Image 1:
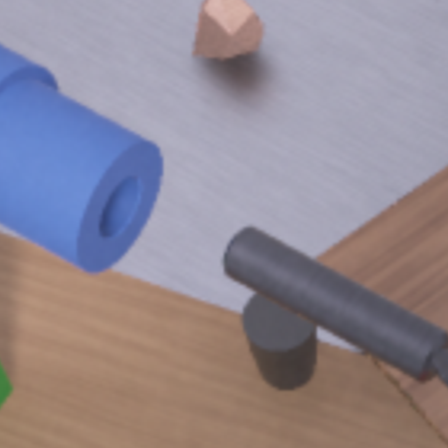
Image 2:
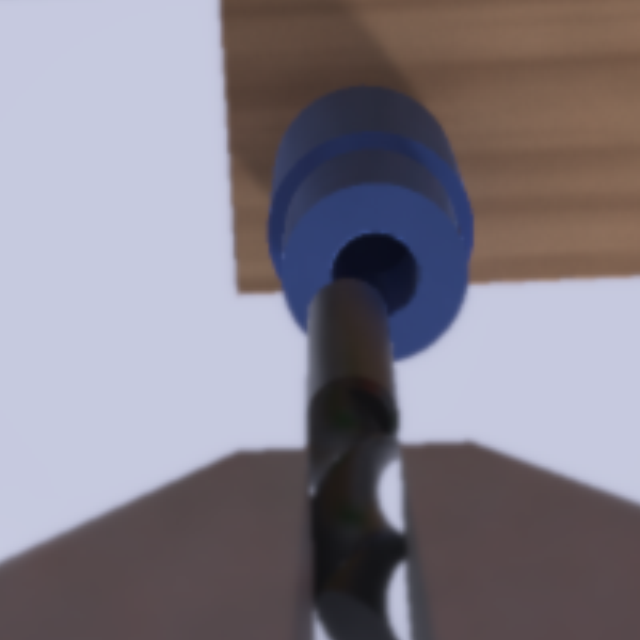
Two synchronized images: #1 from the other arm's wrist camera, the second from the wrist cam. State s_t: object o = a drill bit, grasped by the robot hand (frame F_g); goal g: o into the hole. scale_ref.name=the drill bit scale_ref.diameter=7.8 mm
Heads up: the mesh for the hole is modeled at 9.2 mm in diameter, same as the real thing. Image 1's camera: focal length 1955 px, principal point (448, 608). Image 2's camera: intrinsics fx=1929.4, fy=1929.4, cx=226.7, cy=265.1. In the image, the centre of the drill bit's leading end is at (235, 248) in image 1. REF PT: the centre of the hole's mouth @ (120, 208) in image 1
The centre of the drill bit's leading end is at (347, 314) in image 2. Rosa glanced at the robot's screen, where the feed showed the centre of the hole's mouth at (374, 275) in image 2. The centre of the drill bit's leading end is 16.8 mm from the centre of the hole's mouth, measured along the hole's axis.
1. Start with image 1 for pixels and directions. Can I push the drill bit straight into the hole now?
Not yet. Shift the drill bit 2.6 mm toward the bottom of the picture and 1.7 mm toward the viewer. Then push it straight in.
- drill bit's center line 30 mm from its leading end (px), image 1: (422, 350)
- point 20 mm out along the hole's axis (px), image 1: (242, 274)
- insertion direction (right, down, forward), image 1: [-0.85, -0.49, 0.19]
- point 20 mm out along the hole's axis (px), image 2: (380, 327)
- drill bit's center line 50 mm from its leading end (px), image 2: (356, 502)
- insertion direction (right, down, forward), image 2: [0.05, -0.25, 0.97]
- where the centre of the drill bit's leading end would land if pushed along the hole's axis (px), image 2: (345, 271)
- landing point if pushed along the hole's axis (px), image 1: (134, 193)
